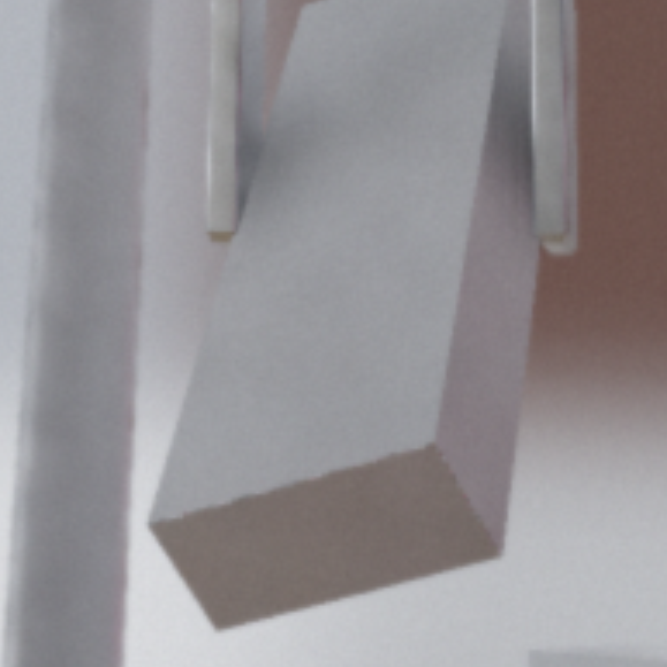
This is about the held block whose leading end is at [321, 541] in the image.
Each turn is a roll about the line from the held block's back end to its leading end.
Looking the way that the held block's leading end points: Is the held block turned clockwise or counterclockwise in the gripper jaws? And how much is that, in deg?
21° clockwise

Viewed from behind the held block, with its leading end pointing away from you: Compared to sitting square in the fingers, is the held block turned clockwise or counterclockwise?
Clockwise
